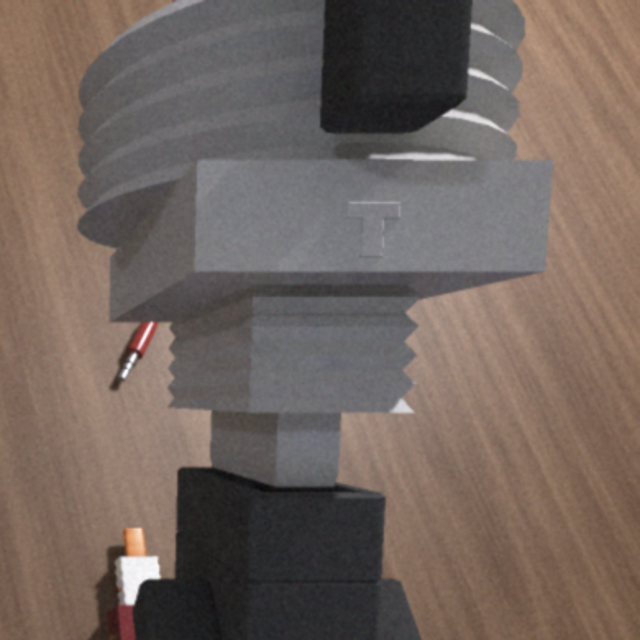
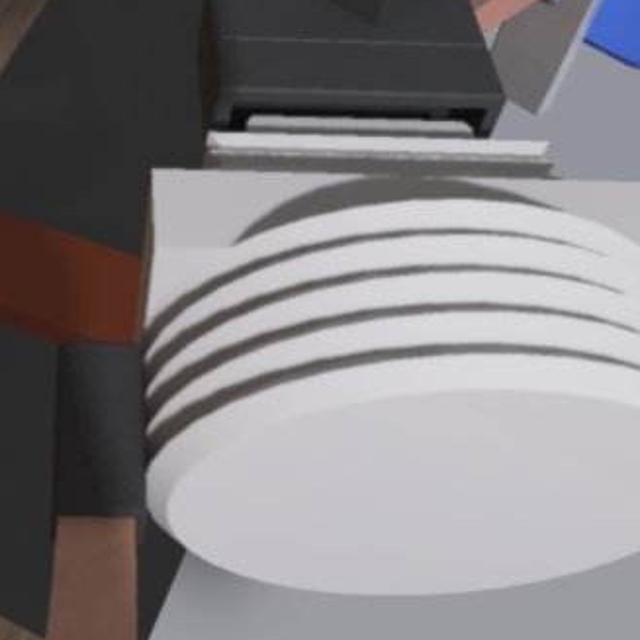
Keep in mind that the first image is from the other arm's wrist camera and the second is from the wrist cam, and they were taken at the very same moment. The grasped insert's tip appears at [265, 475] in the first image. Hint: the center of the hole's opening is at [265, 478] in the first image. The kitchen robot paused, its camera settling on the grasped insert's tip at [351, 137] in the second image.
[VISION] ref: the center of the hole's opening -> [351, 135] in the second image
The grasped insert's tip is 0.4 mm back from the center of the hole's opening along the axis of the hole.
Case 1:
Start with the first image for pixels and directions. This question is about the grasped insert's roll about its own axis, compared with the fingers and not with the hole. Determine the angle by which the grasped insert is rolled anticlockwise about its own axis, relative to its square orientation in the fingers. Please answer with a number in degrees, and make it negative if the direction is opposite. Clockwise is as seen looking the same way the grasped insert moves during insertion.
0
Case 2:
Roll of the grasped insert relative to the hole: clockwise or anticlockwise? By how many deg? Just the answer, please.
0°
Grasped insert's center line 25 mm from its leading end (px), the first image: [272, 284]
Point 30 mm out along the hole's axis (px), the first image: [273, 247]
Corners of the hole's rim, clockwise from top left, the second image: [232, 101], [488, 108], [462, 167], [221, 161]
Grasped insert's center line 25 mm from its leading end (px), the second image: [385, 289]
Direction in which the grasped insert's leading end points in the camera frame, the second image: [0.01, -0.75, 0.66]
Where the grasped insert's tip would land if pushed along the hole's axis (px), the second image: [351, 135]
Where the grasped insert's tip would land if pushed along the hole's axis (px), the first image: [265, 478]
